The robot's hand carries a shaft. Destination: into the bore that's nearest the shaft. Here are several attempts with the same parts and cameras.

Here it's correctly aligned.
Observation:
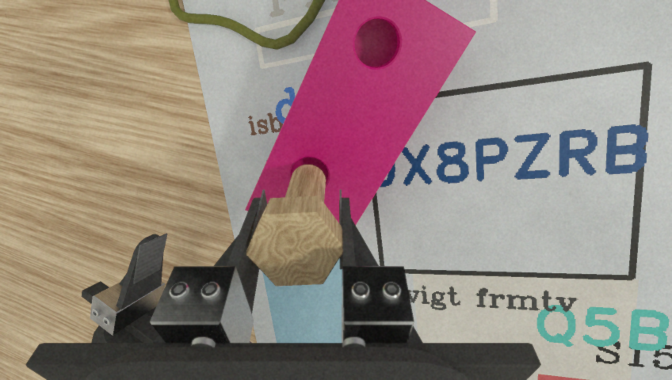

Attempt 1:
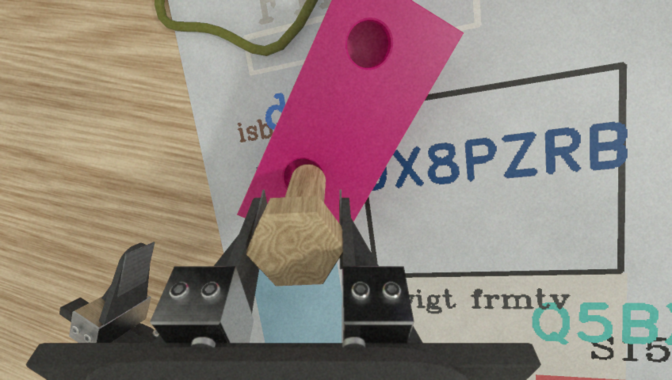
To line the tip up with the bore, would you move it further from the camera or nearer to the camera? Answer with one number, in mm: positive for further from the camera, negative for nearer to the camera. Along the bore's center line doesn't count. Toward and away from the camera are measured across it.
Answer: 0.3

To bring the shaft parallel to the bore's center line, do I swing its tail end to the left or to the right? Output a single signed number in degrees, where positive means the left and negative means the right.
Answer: -2.8

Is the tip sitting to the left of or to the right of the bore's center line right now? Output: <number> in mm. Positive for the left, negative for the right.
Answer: -2.7
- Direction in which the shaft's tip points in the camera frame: [0.00, -0.42, 0.91]
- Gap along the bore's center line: 3.1 mm
